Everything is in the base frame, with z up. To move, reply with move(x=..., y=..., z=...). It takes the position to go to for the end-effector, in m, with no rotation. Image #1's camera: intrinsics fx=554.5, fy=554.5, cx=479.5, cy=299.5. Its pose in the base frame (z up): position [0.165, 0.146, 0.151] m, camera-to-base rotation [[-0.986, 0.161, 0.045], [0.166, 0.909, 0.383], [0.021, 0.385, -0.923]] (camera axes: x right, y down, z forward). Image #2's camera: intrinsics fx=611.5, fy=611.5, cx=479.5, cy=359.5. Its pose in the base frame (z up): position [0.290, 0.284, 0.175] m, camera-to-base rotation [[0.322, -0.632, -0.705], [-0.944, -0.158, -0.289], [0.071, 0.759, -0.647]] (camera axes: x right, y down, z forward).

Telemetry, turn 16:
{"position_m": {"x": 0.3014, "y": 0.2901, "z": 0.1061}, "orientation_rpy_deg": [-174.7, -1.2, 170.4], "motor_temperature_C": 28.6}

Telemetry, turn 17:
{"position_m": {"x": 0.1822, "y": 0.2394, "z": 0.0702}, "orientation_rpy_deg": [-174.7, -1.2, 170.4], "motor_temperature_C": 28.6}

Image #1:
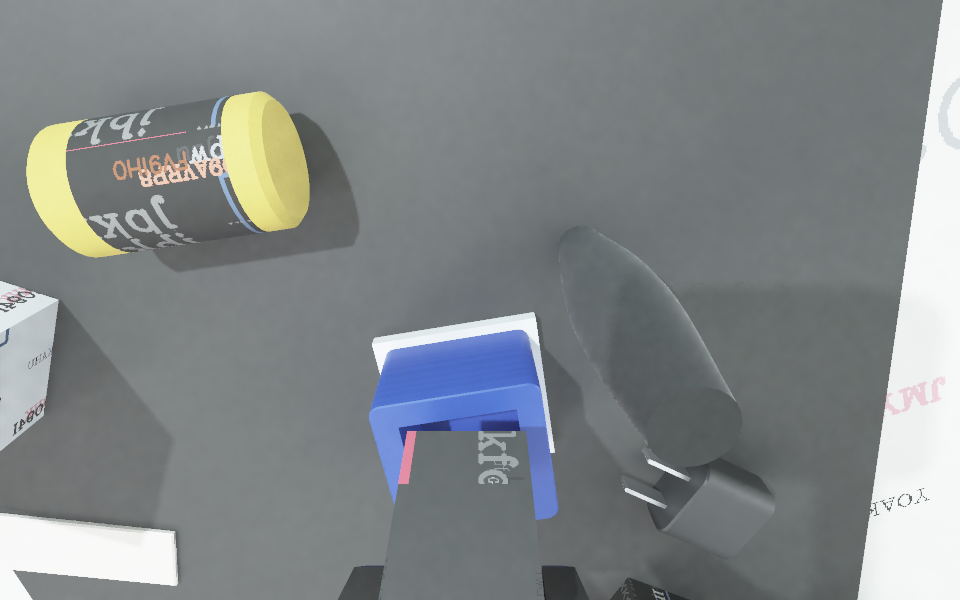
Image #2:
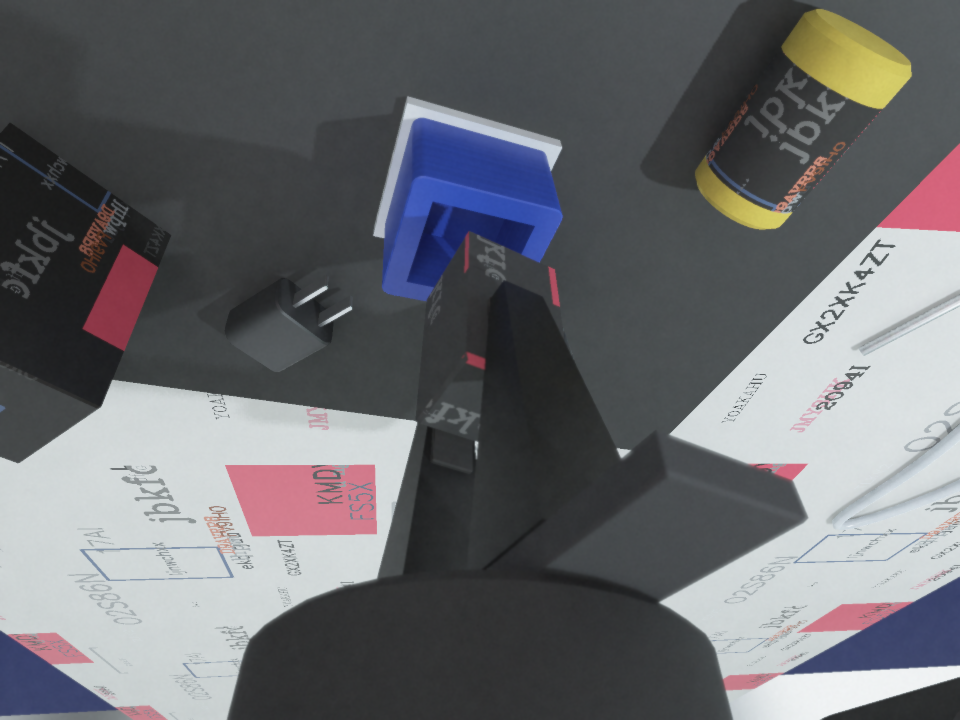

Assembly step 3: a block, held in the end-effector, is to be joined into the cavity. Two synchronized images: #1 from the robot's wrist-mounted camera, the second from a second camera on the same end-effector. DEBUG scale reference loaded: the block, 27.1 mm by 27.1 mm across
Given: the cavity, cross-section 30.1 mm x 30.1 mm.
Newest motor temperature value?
28.6 C
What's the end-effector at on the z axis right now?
0.0702
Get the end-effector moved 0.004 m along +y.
move(x=0.1822, y=0.2434, z=0.0702)
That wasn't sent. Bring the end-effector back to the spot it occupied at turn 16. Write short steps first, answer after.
Now at {"x": 0.1822, "y": 0.2394, "z": 0.0702}
Move by {"x": 0.1192, "y": 0.0507, "z": 0.0359}
x: 0.1822 + 0.1192 = 0.3014
y: 0.2394 + 0.0507 = 0.2901
z: 0.0702 + 0.0359 = 0.1061
=> move(x=0.3014, y=0.2901, z=0.1061)
